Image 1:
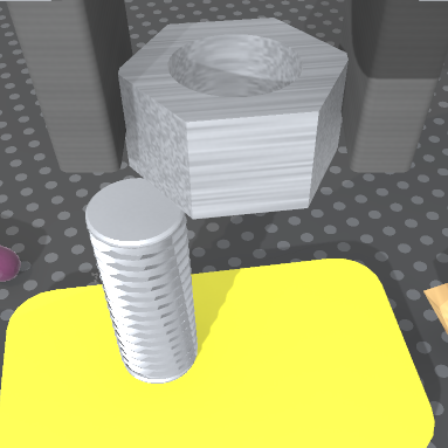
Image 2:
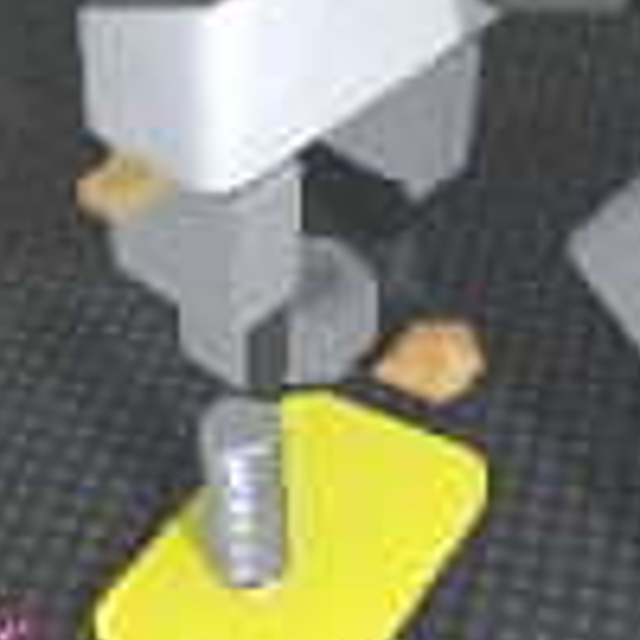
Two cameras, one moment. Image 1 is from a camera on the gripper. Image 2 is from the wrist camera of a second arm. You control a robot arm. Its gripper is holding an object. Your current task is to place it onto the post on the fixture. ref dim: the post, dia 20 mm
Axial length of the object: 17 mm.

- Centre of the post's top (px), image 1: [134, 208]
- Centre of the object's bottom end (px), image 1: [235, 158]
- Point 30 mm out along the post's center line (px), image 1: [109, 61]
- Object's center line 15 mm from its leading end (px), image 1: [235, 75]
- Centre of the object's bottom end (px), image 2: [298, 338]
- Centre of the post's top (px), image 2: [240, 423]
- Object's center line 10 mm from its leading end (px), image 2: [294, 303]
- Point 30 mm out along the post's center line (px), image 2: [232, 322]
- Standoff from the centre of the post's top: 12.8 mm
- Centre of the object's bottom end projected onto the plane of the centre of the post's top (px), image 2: [300, 380]
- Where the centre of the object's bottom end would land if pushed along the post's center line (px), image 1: [235, 212]
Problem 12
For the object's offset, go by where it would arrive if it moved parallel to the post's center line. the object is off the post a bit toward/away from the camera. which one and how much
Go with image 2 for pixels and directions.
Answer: away, 13.4 mm
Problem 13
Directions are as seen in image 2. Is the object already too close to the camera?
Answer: No
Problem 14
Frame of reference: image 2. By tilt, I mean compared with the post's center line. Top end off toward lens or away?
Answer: away
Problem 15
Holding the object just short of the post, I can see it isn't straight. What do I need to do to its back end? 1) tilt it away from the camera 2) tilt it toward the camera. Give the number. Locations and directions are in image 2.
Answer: 2
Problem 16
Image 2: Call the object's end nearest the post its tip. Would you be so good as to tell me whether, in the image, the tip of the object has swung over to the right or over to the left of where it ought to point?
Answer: It has swung 3° over to the right.
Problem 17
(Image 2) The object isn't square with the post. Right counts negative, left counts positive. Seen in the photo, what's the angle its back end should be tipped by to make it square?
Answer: -3°
